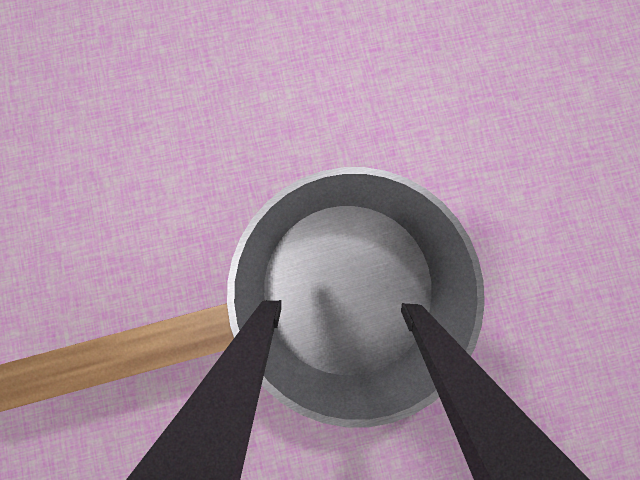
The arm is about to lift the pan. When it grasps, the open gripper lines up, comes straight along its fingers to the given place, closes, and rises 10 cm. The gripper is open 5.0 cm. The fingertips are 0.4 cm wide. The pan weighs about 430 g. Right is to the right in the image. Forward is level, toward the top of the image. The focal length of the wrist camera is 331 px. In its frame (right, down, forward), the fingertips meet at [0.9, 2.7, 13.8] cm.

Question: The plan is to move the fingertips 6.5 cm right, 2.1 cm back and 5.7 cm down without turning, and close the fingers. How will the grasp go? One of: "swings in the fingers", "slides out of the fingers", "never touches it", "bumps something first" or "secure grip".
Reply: swings in the fingers
